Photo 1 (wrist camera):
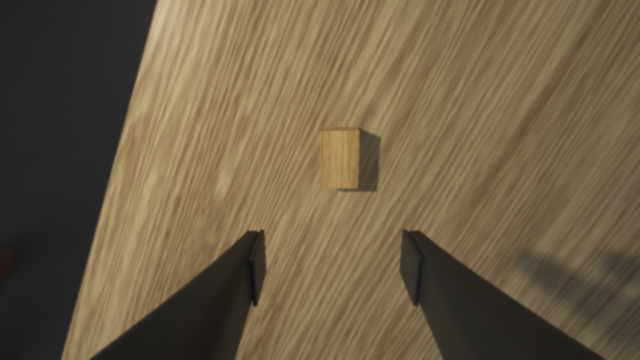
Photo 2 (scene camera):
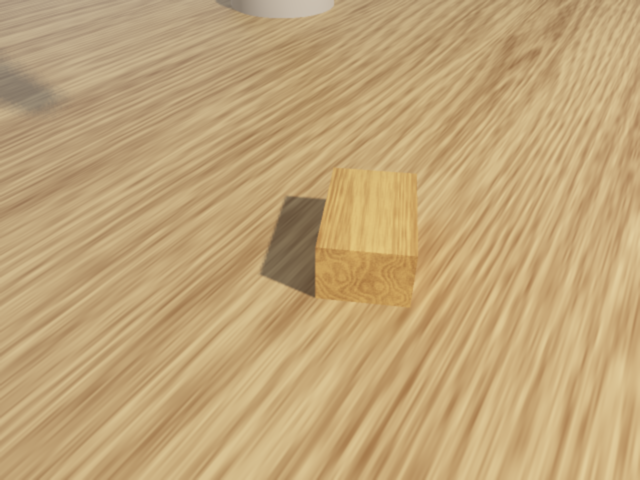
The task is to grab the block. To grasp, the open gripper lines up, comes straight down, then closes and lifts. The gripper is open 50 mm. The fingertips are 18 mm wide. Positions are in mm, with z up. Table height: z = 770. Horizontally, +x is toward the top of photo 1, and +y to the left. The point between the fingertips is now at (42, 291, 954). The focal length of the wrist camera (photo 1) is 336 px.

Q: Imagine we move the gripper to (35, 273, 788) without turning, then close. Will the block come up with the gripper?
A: Yes
